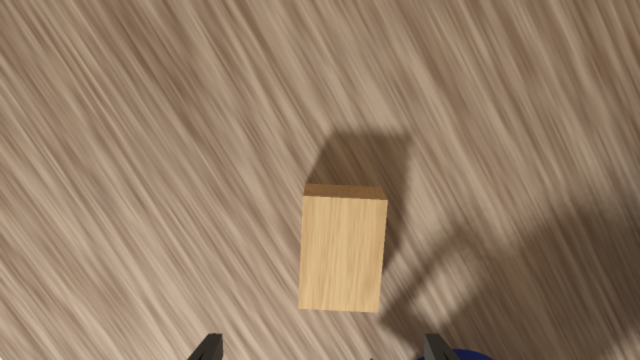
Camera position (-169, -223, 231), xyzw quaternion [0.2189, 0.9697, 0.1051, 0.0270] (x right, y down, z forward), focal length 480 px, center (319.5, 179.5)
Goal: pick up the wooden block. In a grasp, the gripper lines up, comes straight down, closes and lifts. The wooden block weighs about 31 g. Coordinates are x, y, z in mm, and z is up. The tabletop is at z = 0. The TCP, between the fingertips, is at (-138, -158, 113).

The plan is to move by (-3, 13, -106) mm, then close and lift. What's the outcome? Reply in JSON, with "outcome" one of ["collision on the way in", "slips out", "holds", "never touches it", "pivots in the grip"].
{"outcome": "holds"}

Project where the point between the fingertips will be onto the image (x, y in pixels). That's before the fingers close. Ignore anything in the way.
(339, 245)

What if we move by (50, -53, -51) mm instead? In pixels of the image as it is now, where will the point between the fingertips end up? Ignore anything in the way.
(138, 200)

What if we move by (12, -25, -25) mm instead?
(254, 250)

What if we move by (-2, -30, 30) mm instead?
(266, 302)

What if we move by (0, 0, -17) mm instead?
(323, 313)
